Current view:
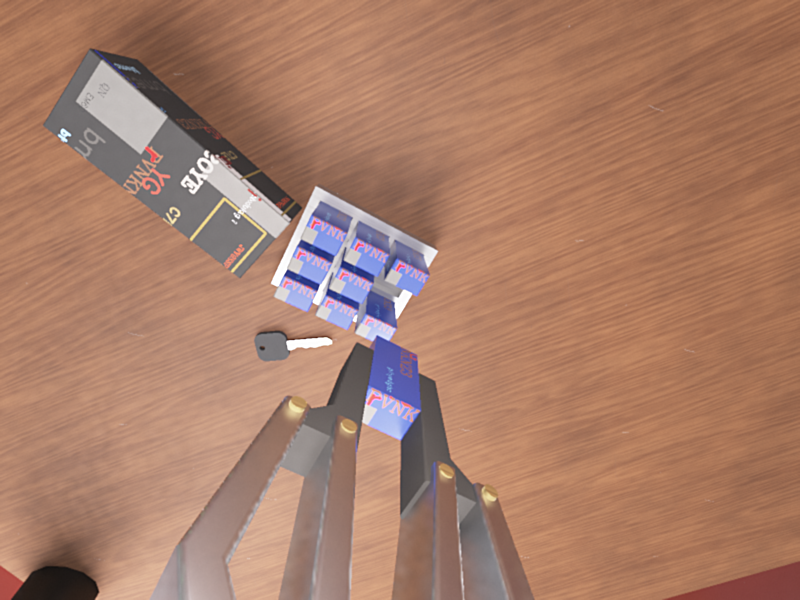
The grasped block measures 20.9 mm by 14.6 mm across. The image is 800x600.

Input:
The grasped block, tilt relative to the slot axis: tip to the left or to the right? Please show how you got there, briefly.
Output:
Tip at (389, 356)
30 mm back along its center line: (386, 392)
If it were straight, that would be at (391, 398)
The difference has a component of 4.1 px to the left
At about 2.57 px/mm, that's 4.1 / 2.57 = 1.6 mm
Its tail end leans asin(1.6 / 30) = 3° that way, so its tip points to the right
Answer: right

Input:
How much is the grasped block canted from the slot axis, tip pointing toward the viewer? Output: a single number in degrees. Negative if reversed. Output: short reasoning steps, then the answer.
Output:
Tip at (389, 356)
30 mm back along its center line: (386, 392)
If it were straight, that would be at (391, 398)
The difference has a component of 5.8 px toward the viewer
At about 2.08 px/mm, that's 5.8 / 2.08 = 2.8 mm
Its tail end leans asin(2.8 / 30) = 5° that way, so its tip points away from the viewer
Answer: -5

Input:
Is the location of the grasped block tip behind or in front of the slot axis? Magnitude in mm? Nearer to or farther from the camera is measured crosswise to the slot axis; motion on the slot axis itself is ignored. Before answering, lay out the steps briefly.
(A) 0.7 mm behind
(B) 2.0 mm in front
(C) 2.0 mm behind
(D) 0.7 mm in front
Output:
Tip at (389, 356), slot at (389, 281)
Gap along the axis ≈ 86.7 mm
Pushed straight in, it lands at (386, 285)
Its miss has a component of 2.9 px away from the viewer
Scale that way ≈ 1.42 px/mm
Offset = 2.9 / 1.42 = 2.0 mm
Answer: C

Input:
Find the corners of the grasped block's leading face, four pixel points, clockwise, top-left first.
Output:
(377, 335), (415, 354), (401, 377), (363, 358)

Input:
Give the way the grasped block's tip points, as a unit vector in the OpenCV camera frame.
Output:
[0.01, -0.33, 0.94]

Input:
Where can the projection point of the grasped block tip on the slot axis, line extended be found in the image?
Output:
(393, 352)
